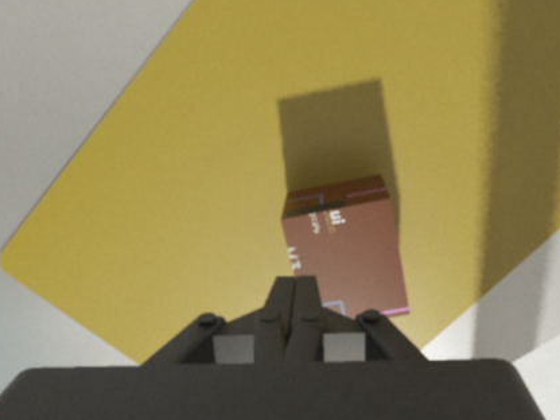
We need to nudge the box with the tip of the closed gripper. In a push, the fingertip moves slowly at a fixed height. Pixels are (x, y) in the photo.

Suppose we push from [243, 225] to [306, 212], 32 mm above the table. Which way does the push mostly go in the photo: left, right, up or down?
right

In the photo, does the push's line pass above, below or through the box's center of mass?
Above it

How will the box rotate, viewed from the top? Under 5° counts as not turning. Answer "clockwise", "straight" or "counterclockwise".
clockwise
